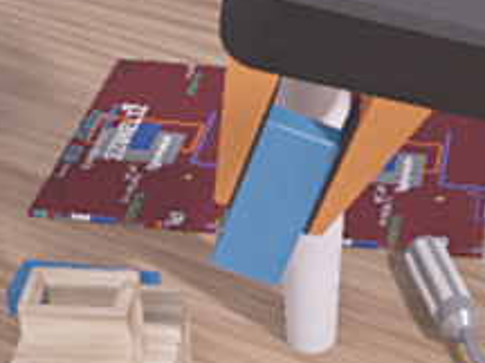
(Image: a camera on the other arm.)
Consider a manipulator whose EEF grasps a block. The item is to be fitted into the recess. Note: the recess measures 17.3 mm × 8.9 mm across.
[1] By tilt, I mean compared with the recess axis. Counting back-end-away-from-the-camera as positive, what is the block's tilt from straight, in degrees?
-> -5 degrees

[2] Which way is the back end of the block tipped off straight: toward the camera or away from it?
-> The back end is tipped toward the camera.

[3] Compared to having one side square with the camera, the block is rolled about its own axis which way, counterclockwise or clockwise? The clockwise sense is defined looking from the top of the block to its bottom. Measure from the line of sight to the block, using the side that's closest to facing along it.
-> Counterclockwise

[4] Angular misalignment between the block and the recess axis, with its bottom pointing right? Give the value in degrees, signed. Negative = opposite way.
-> -20

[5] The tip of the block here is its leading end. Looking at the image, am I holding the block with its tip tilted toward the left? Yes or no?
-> Yes

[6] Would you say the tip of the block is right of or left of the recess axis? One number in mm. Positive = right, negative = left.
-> 38.3
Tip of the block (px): (245, 265)
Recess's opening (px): (78, 289)
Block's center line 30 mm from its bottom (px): (289, 162)
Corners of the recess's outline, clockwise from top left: (45, 276), (119, 279), (112, 302), (37, 299)
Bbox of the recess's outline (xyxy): [37, 276, 119, 302]
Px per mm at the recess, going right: 4.4
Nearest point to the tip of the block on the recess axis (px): (75, 266)
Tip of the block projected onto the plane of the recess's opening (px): (246, 288)
